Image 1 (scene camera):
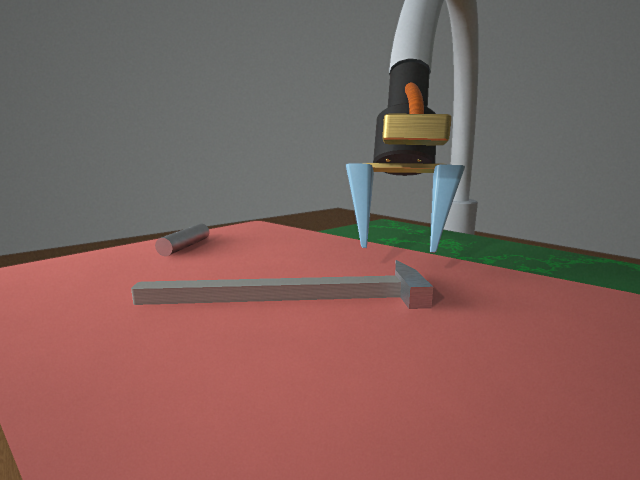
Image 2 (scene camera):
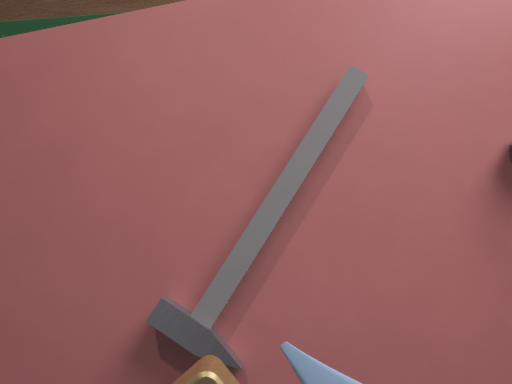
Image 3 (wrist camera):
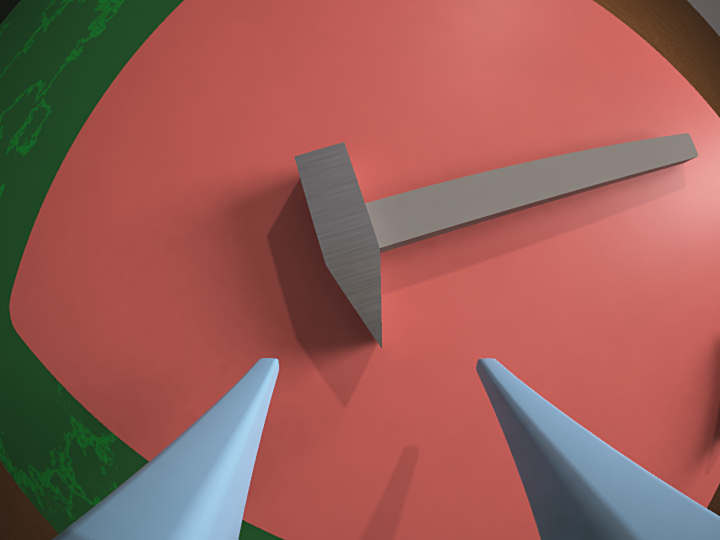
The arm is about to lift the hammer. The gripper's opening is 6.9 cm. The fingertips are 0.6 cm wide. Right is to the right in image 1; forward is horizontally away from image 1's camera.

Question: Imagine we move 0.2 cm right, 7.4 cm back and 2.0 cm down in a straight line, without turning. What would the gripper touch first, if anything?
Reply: The hammer
